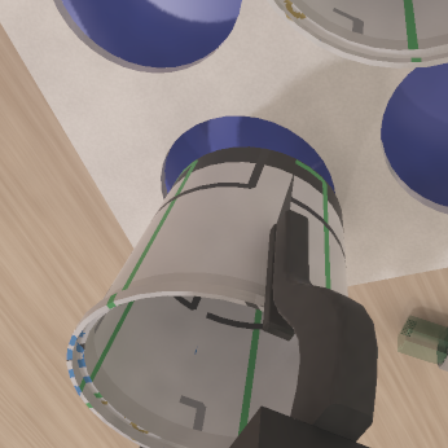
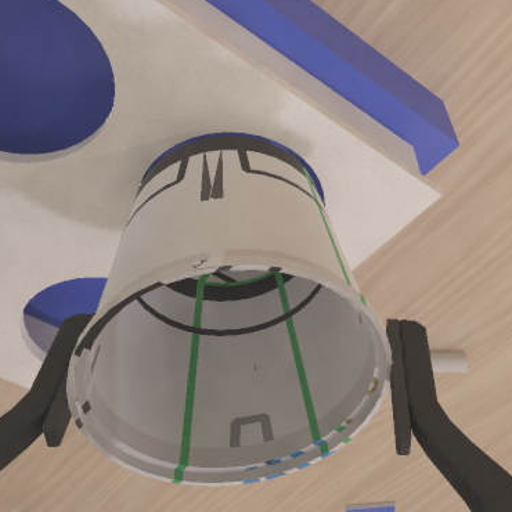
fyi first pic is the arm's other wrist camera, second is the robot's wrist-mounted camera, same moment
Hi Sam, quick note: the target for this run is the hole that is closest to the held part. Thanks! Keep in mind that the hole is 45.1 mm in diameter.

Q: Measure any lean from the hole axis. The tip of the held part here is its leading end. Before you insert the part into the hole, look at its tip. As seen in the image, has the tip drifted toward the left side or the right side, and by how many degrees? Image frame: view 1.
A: The left side, 3.3 degrees
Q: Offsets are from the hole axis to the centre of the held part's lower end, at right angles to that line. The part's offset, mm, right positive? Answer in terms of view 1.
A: 3.9 mm
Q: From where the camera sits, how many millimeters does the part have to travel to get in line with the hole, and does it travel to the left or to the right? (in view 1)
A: 3.9 mm, to the left
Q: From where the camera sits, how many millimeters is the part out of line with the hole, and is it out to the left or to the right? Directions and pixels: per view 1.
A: 3.9 mm, to the right
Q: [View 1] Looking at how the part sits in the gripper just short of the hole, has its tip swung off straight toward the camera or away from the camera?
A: Its tip has swung 5.6° toward the camera.
